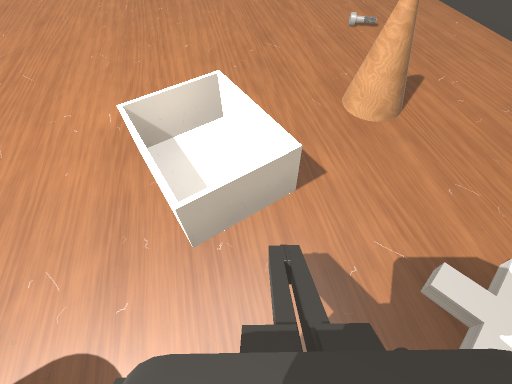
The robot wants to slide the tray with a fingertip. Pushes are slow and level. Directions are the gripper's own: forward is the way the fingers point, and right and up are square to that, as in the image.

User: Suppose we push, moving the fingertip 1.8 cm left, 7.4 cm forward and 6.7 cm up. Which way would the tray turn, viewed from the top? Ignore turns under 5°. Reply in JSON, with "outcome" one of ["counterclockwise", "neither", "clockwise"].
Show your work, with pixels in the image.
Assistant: The push goes from (283, 254) to (252, 140).
In the image, it goes mostly up.
The center of mass is at (208, 154). Projected to the push's height, it's at (204, 135).
The push's line passes right of the center of mass.
Pushing up, right of the center of mass, turns it counterclockwise.
Answer: {"outcome": "counterclockwise"}
